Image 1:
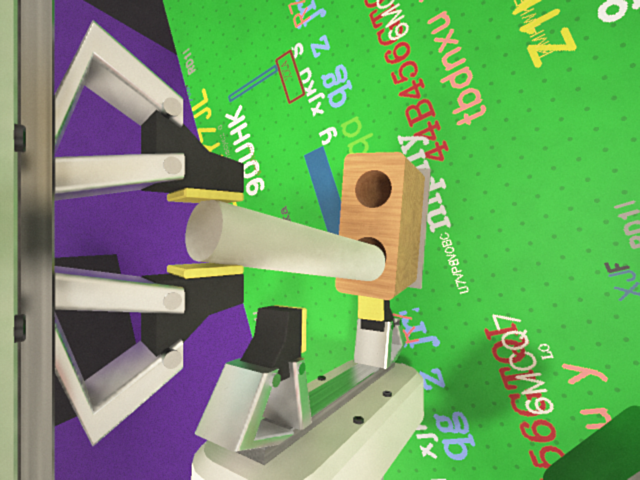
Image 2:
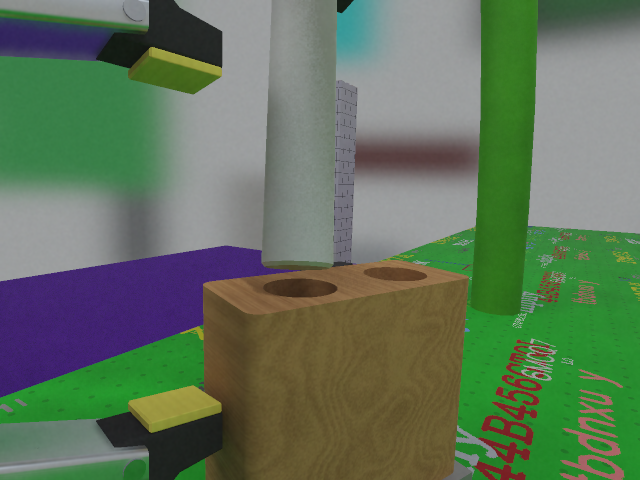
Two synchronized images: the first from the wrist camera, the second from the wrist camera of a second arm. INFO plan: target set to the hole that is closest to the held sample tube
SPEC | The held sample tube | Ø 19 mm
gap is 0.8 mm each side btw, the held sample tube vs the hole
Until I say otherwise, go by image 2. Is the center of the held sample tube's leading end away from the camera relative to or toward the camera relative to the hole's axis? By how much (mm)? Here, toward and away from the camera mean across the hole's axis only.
4 mm toward
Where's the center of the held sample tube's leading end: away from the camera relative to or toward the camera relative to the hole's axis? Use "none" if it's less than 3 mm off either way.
Toward
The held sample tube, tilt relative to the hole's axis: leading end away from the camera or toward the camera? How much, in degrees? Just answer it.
16 degrees toward
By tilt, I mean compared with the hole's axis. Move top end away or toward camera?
toward
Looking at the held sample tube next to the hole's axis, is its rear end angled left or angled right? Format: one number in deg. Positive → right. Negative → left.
0
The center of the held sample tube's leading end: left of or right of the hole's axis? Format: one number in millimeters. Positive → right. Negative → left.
-1
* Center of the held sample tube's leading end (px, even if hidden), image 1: (369, 263)
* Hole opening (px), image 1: (367, 255)
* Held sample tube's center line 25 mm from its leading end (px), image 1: (342, 257)
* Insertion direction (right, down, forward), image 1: [0.43, 0.00, 0.90]
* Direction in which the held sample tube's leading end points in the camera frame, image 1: [0.61, 0.17, 0.77]
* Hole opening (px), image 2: (300, 287)
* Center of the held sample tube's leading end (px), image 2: (297, 267)
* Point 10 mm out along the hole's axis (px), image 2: (301, 251)
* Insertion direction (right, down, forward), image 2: [-0.03, 0.99, 0.14]
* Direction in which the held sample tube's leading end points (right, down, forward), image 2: [-0.02, 0.99, -0.14]
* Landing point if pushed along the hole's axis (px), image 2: (296, 291)
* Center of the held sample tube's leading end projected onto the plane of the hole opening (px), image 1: (373, 262)
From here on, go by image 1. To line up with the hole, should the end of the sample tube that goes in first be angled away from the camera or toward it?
away
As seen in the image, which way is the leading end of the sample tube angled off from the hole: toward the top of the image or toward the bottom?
bottom
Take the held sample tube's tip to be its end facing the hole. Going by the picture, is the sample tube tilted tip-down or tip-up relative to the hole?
tip-down
